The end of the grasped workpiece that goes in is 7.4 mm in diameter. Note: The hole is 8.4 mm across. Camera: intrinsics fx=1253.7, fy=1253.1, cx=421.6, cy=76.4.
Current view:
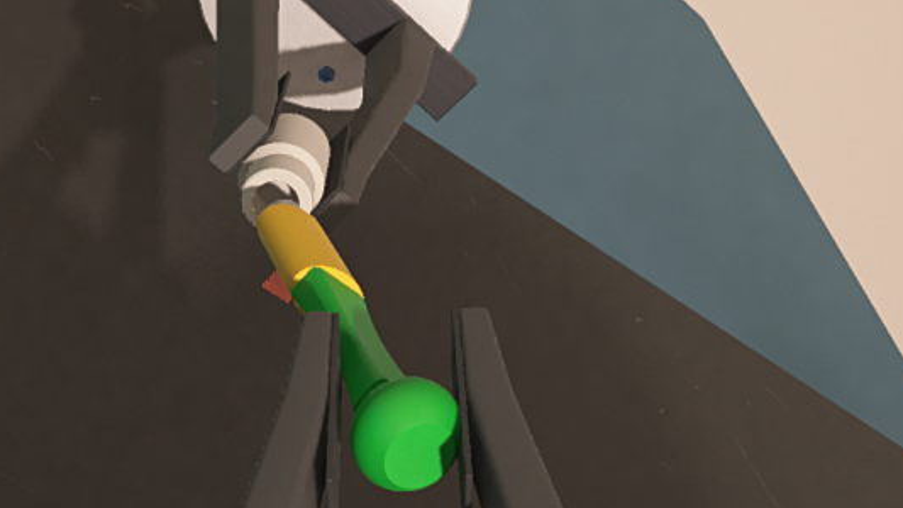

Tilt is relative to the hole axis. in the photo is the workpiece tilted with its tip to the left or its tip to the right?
left
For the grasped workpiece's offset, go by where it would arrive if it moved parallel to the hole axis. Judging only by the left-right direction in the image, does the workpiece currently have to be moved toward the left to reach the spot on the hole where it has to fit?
Yes
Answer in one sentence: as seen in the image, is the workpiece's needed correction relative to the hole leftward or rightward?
Its needed correction is leftward.
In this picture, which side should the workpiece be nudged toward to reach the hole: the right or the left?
It should be nudged toward the left.
